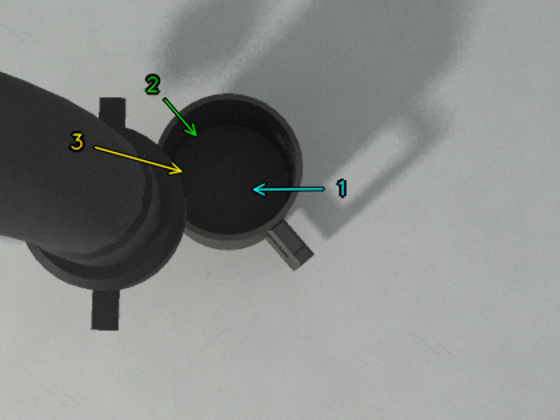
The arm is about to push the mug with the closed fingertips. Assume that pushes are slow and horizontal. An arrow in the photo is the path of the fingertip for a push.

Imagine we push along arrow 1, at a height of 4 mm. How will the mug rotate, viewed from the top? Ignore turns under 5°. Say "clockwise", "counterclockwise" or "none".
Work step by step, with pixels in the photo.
The push goes from (322, 188) to (253, 189).
In the photo, it goes mostly left.
The center of mass is at (234, 185). Projected to the push's height, it's at (233, 191).
The push's line passes through the center of mass.
Pushing left, through the center of mass, slides it with almost no turn.
Answer: none
